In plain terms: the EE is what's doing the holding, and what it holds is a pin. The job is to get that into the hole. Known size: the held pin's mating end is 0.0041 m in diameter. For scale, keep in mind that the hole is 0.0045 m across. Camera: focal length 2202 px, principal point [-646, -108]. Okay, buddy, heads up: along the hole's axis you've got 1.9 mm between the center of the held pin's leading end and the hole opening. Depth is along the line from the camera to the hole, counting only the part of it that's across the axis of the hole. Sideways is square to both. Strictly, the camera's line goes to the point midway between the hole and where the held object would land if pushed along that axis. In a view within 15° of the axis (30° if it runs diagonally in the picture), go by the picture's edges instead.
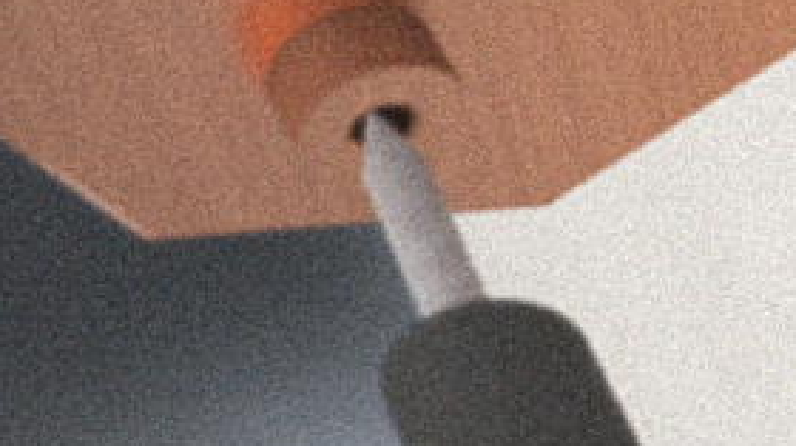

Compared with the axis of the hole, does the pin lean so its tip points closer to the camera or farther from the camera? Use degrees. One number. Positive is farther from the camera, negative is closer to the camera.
10
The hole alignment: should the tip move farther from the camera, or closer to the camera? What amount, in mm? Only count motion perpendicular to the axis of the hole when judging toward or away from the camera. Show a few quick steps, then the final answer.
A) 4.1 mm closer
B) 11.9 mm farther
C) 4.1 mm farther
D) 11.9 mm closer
Tip at [371, 115], hole at [384, 130]
Gap along the axis ≈ 1.9 mm
Pushed straight in, it lands at [361, 97]
Its miss has a component of 39.2 px closer to the camera
Scale that way ≈ 9.52 px/mm
Offset = 39.2 / 9.52 = 4.1 mm
=> C
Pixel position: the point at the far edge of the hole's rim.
[394, 148]
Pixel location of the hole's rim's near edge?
[374, 111]
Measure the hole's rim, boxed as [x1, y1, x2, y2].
[353, 107, 416, 152]
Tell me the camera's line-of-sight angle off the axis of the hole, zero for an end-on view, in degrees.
50 degrees
